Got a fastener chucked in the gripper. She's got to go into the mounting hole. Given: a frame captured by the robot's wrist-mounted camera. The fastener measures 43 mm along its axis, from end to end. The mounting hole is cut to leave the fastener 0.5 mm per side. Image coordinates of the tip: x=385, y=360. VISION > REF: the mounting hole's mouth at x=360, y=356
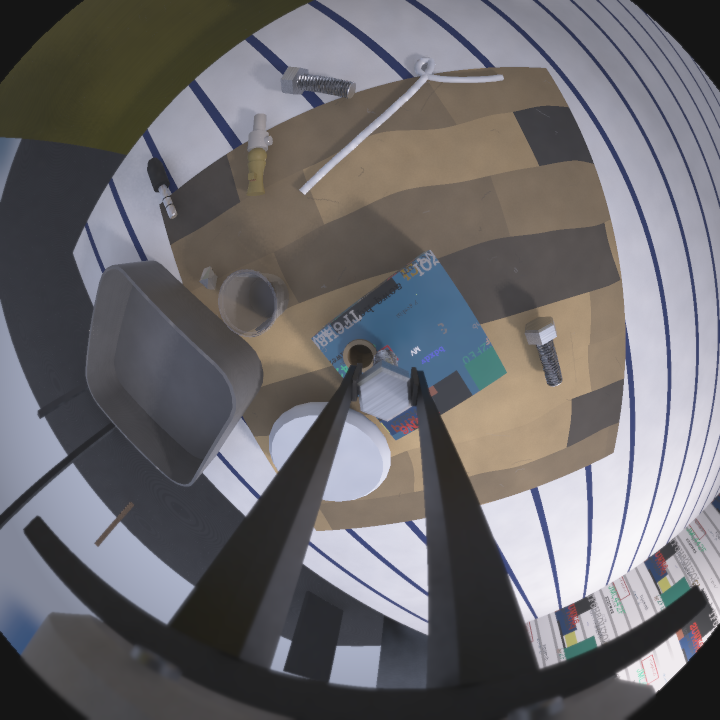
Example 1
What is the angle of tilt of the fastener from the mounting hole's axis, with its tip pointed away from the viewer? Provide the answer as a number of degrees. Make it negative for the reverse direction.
3.2

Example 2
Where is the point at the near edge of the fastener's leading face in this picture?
x=388, y=349

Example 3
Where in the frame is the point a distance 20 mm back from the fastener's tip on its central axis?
x=385, y=374

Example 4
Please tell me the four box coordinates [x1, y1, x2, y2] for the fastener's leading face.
[373, 349, 397, 371]

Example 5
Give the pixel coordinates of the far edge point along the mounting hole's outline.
x=357, y=368

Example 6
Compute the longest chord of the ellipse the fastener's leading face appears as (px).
23

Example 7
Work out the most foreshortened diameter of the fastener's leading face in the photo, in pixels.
22

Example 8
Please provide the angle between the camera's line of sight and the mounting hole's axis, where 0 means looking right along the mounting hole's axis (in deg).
20.7

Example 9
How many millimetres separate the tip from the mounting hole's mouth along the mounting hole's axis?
2.5 mm

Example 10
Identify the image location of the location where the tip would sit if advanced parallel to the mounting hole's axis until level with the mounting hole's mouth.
x=385, y=358

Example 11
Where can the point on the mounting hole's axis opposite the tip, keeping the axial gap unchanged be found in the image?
x=359, y=358
